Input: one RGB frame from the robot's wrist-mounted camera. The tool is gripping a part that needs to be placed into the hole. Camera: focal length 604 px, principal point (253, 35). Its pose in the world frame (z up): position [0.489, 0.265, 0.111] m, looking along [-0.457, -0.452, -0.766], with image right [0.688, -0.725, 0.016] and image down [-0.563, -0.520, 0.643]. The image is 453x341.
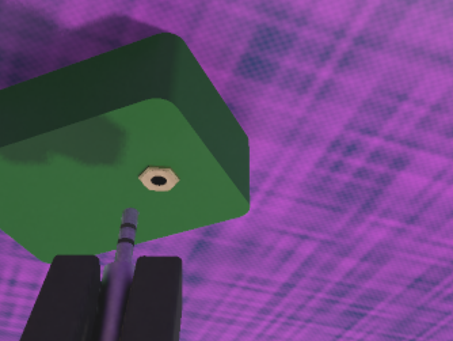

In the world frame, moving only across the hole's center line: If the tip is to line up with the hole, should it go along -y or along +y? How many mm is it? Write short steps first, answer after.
Move right ≈ 5.2 mm, along [0.53, -0.85, 0.00]
Move to the far side ≈ 3.2 mm, along [-0.85, -0.53, 0.00]
y: 5.2 × -0.85 + 3.2 × -0.53 = -6.1 mm
=> -y, 6.1 mm

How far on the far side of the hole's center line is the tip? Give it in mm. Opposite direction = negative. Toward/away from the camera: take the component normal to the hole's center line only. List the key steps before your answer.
Tip at (131, 210), hole at (158, 180)
Gap along the axis ≈ 10.9 mm
Pushed straight in, it lands at (137, 170)
Its miss has a component of 8.3 px to the near side
Scale that way ≈ 2.62 px/mm
Offset = 8.3 / 2.62 = 3.2 mm
=> -3.2

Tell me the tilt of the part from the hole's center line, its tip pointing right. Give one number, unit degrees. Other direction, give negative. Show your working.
Tip at (131, 210)
20 mm back along its center line: (116, 299)
If it were straight, that would be at (116, 300)
The difference has a component of 0.1 px left
At about 5.25 px/mm, that's 0.1 / 5.25 = 0.0 mm
Its back end leans asin(0.0 / 20) = 0° that way
=> 0

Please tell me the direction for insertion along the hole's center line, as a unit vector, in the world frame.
[0.00, 0.00, -1.00]
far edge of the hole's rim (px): (158, 185)
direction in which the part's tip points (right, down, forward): [-0.02, -0.64, 0.77]
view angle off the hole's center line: 54 deg
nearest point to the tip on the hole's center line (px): (153, 221)
